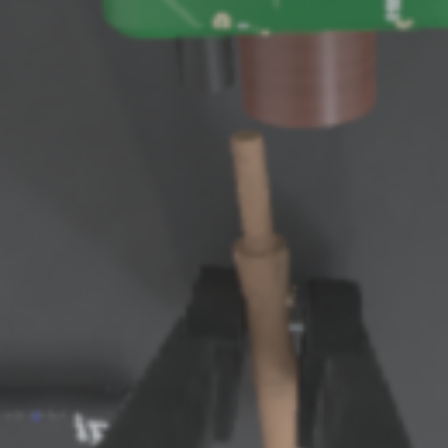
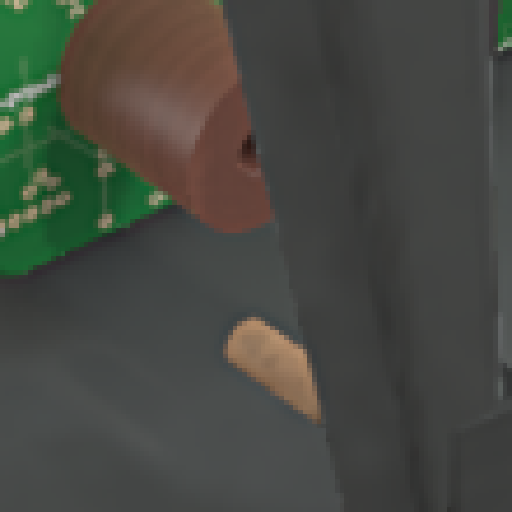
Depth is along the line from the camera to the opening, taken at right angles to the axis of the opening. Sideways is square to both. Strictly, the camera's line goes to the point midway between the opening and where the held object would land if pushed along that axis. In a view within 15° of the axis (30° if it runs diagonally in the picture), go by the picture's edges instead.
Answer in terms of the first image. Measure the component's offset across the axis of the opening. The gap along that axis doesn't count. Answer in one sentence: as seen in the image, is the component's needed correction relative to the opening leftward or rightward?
Its needed correction is rightward.

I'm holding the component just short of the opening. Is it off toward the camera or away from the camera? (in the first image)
It's off away from the camera.

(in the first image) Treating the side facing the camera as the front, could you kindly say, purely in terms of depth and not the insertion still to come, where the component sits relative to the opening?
Behind it

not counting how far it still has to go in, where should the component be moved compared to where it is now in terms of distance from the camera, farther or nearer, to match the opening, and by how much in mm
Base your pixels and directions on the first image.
nearer, 9.9 mm

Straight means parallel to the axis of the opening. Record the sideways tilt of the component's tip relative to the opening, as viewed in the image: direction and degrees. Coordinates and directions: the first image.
Left, 2°
